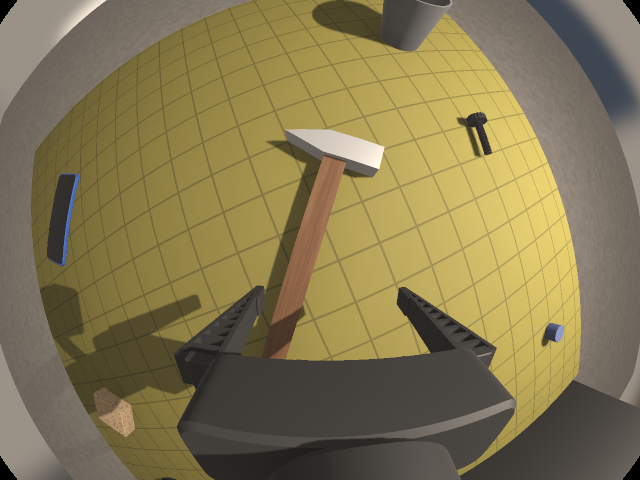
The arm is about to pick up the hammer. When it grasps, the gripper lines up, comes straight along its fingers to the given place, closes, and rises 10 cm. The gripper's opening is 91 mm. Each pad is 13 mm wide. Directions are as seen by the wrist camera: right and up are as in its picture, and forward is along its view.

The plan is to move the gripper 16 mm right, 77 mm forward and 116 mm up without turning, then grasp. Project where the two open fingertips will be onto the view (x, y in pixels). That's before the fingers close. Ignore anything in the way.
(298, 161) and (387, 165)

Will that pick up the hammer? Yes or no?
Yes

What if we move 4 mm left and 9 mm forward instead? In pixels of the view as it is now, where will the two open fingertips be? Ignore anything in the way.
(261, 291) and (387, 293)

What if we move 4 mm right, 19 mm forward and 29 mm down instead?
(277, 325) and (393, 325)

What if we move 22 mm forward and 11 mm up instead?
(270, 274) and (389, 276)

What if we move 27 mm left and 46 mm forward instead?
(246, 281) and (350, 284)
